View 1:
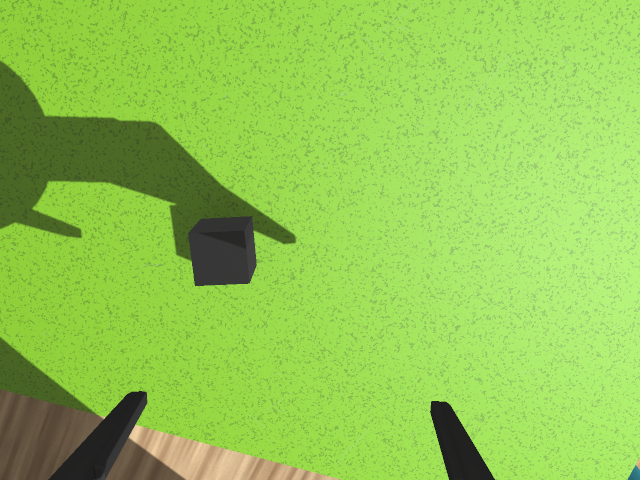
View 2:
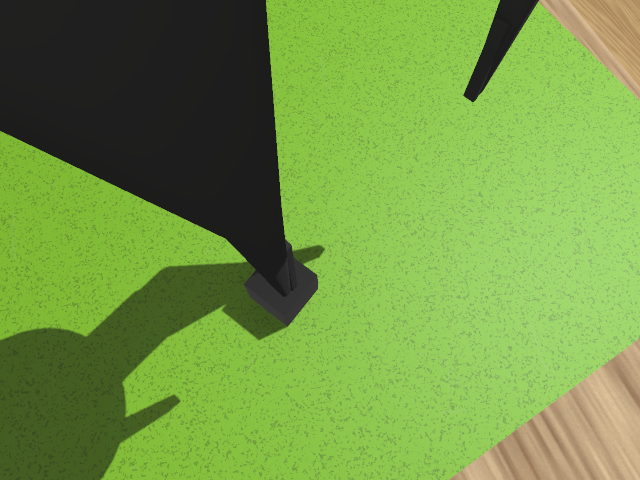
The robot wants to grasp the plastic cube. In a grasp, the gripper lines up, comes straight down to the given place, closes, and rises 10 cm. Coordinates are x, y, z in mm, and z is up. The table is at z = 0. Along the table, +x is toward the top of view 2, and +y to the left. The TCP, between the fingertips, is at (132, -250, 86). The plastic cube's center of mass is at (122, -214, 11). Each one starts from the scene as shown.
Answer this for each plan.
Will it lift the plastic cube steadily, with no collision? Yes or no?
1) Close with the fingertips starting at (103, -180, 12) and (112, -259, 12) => No
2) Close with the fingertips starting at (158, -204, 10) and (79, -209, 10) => No
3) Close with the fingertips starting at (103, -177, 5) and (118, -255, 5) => No
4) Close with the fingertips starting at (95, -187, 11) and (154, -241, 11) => Yes
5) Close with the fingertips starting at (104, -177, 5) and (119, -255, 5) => No
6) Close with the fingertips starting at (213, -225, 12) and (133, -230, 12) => No
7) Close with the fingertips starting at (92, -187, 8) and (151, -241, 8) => Yes
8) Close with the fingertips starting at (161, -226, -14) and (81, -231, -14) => No
